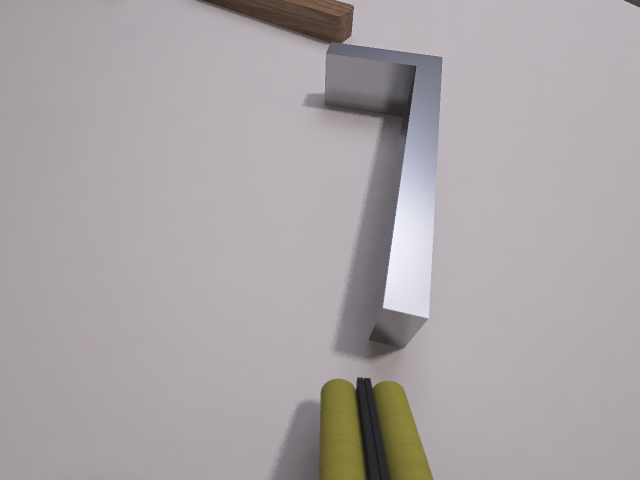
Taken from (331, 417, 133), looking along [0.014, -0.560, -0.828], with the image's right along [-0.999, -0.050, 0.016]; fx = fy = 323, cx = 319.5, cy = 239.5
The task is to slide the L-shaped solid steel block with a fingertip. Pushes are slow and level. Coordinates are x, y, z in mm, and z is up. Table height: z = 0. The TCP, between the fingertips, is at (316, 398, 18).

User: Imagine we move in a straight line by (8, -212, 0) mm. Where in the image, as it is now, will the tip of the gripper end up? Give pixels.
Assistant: (343, 59)

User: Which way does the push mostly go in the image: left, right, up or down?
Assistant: up

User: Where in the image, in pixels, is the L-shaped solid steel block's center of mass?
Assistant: (399, 145)

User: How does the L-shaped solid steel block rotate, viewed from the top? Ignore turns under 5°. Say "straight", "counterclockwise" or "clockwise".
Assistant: clockwise
